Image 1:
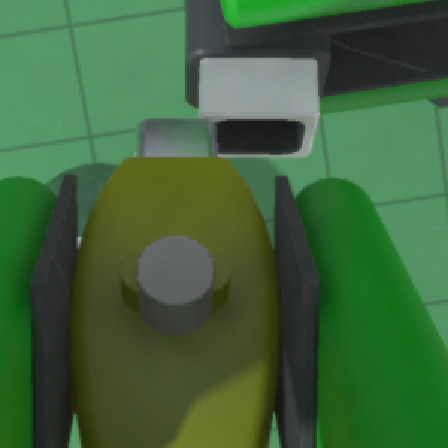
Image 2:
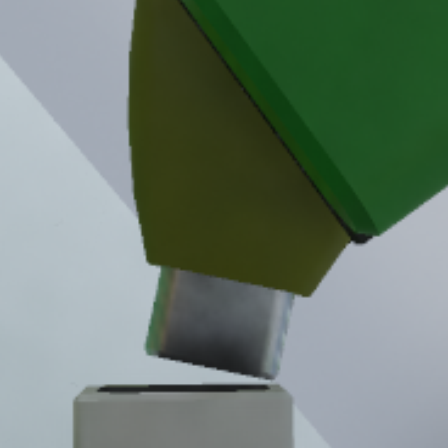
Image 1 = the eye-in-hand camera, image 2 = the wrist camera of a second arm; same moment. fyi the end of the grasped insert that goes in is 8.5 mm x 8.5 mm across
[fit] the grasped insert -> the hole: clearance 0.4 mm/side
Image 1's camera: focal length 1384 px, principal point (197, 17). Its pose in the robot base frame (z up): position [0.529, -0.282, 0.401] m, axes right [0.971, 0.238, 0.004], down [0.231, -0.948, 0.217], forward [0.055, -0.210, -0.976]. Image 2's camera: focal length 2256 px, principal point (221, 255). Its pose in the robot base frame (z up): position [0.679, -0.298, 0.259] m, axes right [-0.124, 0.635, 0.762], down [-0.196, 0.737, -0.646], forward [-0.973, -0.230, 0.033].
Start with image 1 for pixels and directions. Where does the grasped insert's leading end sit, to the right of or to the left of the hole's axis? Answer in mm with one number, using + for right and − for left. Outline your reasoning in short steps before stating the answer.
Leading end at (176, 140), hole at (257, 137)
Gap along the axis ≈ 1.0 mm
Pushed straight in, it lands at (176, 131)
Its miss has a component of 80.6 px left
Scale that way ≈ 9.21 px/mm
Offset = 80.6 / 9.21 = 8.8 mm
Answer: -8.8
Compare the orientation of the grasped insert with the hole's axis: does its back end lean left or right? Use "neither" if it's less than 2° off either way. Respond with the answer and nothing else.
neither
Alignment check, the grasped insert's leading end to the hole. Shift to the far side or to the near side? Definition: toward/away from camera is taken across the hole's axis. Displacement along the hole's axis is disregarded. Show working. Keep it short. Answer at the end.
Image 1: leading end at (176, 140), hole at (257, 137)
Image 2: leading end at (209, 366), hole at (183, 388)
Let g be the gap along the axis, d the offset away from image 1's camera, and s the offset to the right in image 1
s ≈ -8.7 mm
In image 1 it looks 0.1 mm out along the axis: 0.93 g + 0.38 d + 0.01 s = 0.1
In image 2 it looks 1.7 mm across the axis (right is positive): -1.0 d + 0.03 s = 1.7
Solving: g = 1.0 mm, d = -2.0 mm
Answer: Far side
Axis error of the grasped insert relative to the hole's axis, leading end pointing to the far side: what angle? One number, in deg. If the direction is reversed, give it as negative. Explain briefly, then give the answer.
If it were straight, the grasped insert would be seen about 68° from end-on
It's seen about 56° from end-on
Its back end leans 68 - 56 = 12° to the near side, so its leading end points to the far side
Answer: +12
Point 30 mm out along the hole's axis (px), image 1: (263, 418)
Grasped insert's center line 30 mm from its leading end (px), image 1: (174, 404)
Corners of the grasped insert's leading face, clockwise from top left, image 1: (138, 118), (214, 118), (213, 161), (139, 161)
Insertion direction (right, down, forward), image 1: [0.00, -0.89, 0.46]
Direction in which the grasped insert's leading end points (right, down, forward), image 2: [-0.20, 0.98, -0.02]
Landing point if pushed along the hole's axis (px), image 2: (209, 382)
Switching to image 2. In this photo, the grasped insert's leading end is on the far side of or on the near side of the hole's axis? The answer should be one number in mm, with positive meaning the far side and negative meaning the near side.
+8.8
